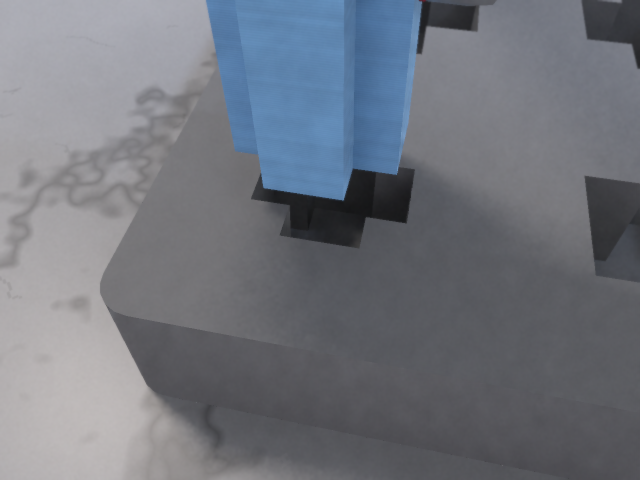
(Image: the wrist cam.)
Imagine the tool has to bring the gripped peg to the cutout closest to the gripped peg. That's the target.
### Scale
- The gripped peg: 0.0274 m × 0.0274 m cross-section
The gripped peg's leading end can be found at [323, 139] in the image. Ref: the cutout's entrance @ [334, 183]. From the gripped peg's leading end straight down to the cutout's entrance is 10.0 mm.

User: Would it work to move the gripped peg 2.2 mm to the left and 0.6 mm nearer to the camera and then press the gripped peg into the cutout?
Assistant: No. That move goes the wrong way. Shift the gripped peg 2.2 mm to the right and 0.6 mm nearer to the camera. Then slide it straight in.
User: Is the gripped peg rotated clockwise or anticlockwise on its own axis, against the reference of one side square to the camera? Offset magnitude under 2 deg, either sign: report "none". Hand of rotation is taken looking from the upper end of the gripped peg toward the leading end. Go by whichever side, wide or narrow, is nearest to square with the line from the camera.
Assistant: Clockwise
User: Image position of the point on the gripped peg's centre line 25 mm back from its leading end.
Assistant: [318, 3]
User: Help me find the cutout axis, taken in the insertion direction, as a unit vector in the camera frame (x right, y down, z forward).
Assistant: [0.00, 0.64, 0.77]
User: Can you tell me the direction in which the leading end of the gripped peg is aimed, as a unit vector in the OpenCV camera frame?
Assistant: [0.03, 0.63, 0.78]
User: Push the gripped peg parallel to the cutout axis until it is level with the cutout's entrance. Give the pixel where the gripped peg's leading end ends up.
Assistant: [322, 181]
